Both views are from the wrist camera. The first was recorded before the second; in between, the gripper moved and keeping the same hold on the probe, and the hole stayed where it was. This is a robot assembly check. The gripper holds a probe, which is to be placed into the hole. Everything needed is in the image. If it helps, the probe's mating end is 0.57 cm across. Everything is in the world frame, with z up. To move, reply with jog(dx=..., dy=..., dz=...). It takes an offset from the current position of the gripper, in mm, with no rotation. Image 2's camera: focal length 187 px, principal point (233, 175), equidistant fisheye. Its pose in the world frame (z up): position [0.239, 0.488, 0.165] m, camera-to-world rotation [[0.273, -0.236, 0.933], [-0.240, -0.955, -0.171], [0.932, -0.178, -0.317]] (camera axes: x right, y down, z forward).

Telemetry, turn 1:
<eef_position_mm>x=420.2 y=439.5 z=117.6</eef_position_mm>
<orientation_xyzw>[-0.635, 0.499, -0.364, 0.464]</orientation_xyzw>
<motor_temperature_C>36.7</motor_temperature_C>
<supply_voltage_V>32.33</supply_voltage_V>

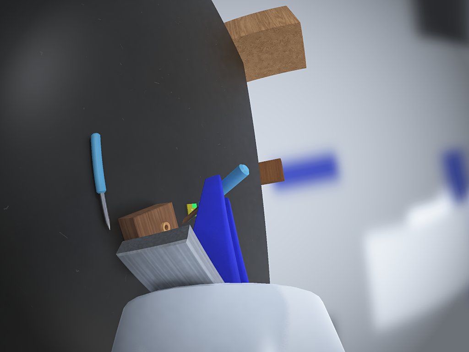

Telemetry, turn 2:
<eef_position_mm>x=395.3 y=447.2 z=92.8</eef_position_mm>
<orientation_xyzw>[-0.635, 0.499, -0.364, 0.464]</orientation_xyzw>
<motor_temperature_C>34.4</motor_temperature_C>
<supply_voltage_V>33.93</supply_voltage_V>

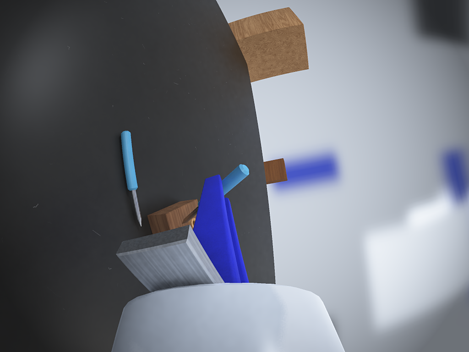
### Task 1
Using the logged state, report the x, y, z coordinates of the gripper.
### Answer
x=395.3 y=447.2 z=92.8
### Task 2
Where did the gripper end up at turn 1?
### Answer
x=420.2 y=439.5 z=117.6
